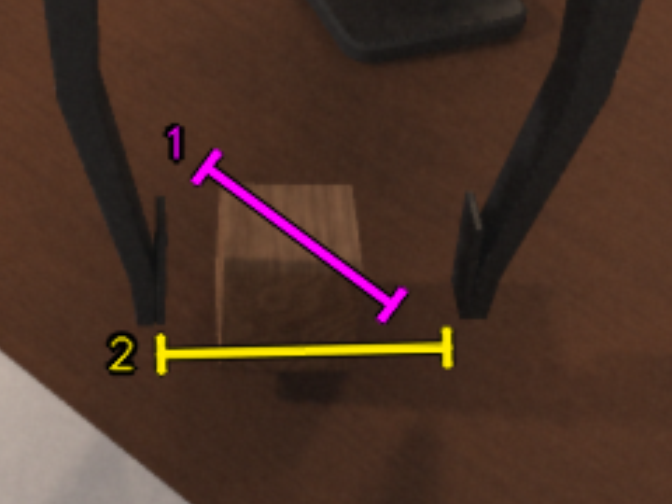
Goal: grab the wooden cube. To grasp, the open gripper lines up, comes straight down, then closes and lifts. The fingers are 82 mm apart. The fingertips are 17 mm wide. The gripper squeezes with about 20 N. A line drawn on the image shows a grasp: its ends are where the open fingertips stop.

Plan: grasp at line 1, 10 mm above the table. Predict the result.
It slips out as the fingers close.
